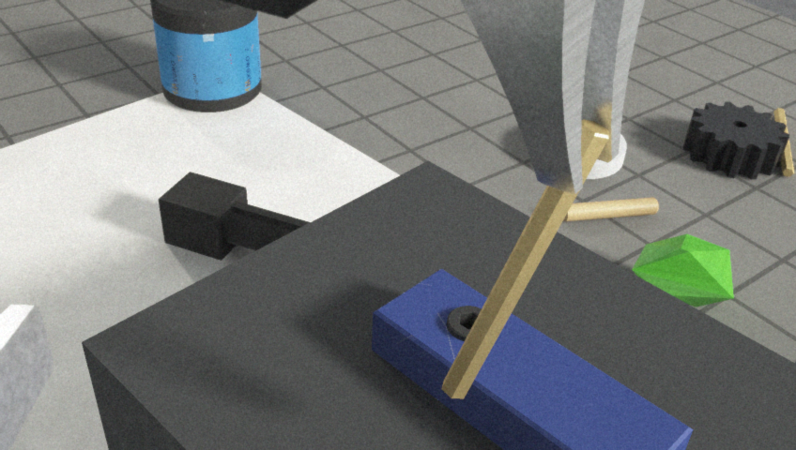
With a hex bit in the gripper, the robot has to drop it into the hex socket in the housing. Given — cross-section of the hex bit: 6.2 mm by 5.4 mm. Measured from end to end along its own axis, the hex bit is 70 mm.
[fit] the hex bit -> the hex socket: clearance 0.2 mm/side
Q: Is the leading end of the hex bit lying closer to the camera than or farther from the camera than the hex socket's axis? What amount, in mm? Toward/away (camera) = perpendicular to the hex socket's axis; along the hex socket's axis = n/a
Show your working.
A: Tip at (453, 390), hex socket at (470, 320)
Gap along the axis ≈ 7.6 mm
Pushed straight in, it lands at (450, 412)
Its miss has a component of 94.1 px closer to the camera
Scale that way ≈ 2.96 px/mm
Offset = 94.1 / 2.96 = 31.8 mm
=> 31.8 mm closer

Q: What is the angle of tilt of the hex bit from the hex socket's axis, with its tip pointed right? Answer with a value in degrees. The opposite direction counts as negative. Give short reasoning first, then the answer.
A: Tip at (453, 390)
50 mm back along its center line: (548, 215)
If it were straight, that would be at (475, 209)
The difference has a component of 74.1 px right
At about 5.29 px/mm, that's 74.1 / 5.29 = 14.0 mm
Its back end leans asin(14.0 / 50) = 16° that way, so its tip points left
=> -16

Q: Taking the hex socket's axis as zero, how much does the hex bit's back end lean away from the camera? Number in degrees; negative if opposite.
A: +5

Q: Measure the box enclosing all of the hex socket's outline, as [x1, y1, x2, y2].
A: [458, 312, 482, 328]

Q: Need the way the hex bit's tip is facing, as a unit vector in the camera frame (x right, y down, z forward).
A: [-0.33, 0.78, 0.53]
